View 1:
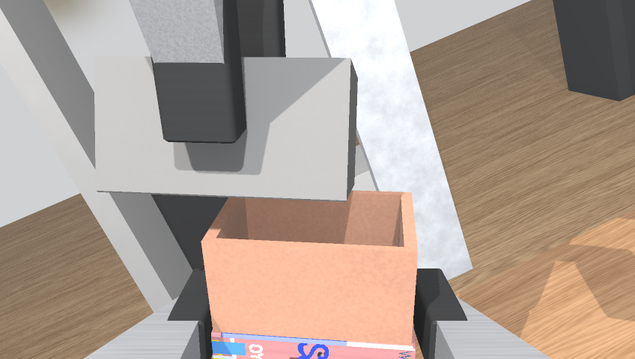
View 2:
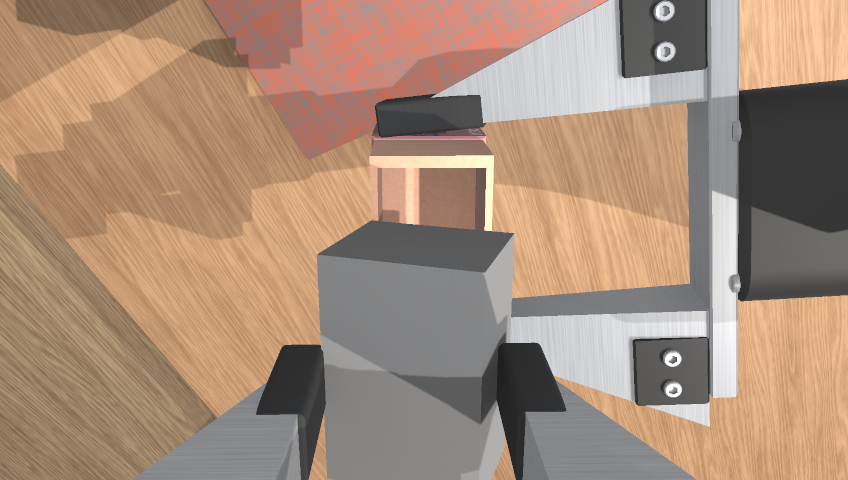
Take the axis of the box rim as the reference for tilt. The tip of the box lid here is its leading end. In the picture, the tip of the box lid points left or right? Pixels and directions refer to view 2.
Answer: right

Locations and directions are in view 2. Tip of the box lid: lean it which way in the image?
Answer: Left

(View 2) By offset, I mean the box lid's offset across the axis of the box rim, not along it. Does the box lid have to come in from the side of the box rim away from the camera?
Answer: Yes

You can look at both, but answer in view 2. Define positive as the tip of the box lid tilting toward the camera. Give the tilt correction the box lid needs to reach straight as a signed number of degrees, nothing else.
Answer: 2
